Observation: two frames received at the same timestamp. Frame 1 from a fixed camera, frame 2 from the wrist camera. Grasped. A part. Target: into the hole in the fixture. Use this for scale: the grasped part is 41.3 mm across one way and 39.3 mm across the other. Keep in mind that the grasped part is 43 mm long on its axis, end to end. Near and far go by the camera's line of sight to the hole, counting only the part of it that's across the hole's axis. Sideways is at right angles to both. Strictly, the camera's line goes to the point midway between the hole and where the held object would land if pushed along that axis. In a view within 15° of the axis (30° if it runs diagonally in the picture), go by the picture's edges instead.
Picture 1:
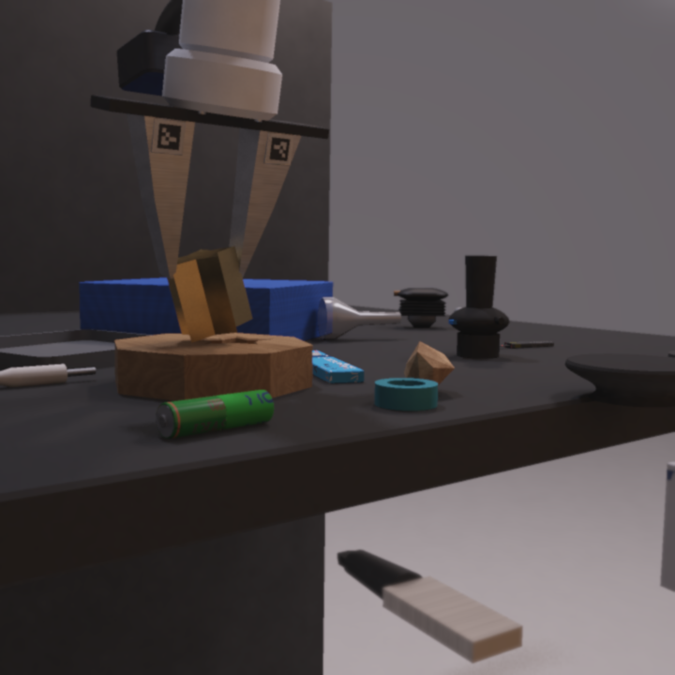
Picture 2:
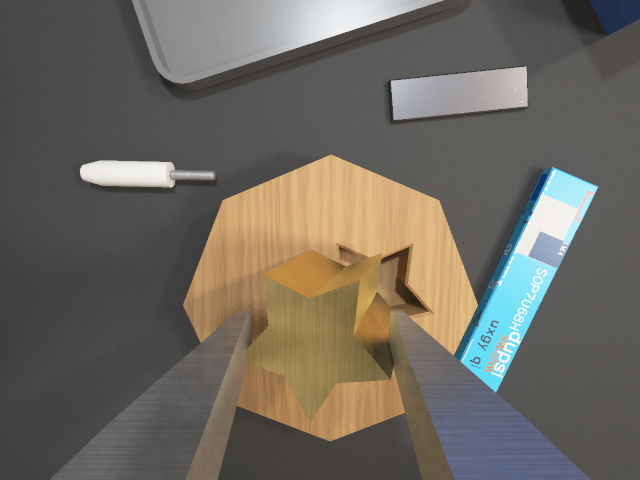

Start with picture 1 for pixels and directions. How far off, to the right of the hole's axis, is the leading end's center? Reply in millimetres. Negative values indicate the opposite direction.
-9.6
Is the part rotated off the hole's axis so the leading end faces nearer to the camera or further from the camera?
Further
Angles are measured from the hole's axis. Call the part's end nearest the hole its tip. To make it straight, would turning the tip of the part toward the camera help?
Yes
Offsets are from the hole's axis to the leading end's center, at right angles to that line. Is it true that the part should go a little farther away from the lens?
Yes
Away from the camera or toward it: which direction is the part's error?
Toward the camera.
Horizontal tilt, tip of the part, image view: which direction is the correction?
Left
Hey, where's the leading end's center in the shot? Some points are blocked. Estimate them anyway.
[216, 329]
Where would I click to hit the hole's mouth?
[233, 340]
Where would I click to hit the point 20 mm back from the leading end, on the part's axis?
[207, 295]
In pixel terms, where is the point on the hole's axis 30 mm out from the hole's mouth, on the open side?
[233, 287]
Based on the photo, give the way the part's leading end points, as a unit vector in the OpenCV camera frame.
[0.20, 0.94, 0.27]
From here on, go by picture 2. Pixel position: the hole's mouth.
[373, 294]
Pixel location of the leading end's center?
[345, 298]
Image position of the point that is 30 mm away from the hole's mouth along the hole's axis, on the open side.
[387, 321]
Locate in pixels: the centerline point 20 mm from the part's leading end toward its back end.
[332, 316]
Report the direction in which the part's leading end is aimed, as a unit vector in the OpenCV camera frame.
[0.28, -0.12, 0.95]
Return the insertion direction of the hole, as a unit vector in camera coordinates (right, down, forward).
[0.00, -0.13, 0.99]
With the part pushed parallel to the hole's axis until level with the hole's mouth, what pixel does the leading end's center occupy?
[344, 293]
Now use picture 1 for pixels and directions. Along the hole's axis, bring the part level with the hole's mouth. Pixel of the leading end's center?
[216, 341]
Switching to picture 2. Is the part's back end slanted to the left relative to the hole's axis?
Yes
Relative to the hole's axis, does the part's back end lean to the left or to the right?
Left
